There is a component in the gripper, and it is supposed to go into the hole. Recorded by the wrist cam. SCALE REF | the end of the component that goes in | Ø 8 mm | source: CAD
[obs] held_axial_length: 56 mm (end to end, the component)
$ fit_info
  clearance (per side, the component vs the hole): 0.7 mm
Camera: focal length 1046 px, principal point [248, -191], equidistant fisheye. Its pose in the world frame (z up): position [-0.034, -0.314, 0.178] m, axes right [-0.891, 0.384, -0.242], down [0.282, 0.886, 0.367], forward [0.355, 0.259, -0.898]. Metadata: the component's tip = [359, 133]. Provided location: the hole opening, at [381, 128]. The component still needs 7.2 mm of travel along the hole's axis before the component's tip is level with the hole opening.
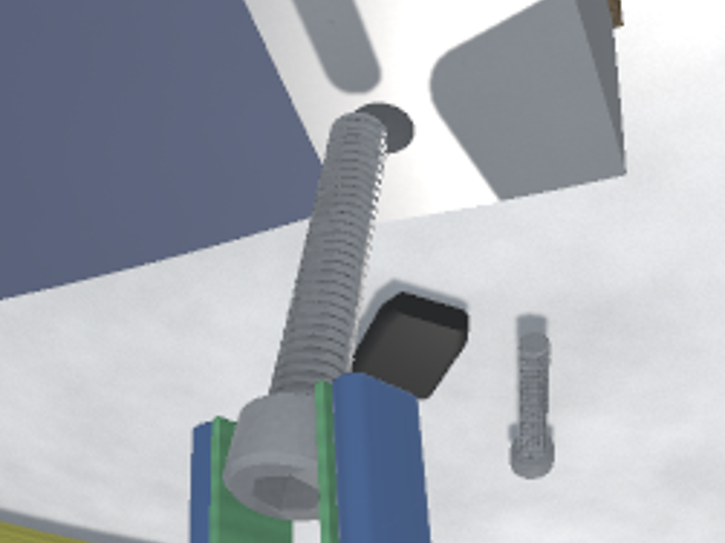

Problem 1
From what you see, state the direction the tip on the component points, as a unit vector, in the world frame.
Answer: [0.04, -0.01, -1.00]
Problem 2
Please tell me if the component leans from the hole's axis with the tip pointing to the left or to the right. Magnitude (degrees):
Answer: 2 deg left
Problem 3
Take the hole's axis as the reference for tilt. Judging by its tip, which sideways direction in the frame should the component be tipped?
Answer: Right
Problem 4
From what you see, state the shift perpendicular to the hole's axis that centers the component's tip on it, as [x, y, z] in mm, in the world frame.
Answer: [-0.3, 5.2, 0.0]
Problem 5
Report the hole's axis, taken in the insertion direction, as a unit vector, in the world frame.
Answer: [0.00, 0.00, -1.00]
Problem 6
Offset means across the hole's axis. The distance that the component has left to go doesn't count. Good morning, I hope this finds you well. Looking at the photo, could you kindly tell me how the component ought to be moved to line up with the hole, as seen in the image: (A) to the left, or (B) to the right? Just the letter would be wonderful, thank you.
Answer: B
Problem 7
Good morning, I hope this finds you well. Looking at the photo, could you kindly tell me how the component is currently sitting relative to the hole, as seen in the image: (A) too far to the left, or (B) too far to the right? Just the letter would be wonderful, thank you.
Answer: A
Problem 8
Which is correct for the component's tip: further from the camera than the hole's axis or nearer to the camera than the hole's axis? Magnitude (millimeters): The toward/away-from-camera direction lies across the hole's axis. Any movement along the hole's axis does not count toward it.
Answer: 4.4 mm nearer
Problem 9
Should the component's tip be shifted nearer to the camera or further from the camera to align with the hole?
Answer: Further
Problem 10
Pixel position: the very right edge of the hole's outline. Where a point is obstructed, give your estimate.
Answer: [414, 135]
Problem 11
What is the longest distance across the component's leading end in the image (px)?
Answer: 57
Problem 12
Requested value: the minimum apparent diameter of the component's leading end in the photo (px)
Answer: 43
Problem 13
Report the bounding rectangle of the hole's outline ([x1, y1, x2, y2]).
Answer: [348, 102, 414, 154]
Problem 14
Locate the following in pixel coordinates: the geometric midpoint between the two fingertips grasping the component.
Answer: [302, 413]
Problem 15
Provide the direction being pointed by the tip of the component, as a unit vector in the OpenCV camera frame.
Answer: [0.20, -0.37, 0.91]
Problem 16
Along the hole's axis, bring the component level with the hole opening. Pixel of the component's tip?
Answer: [367, 101]
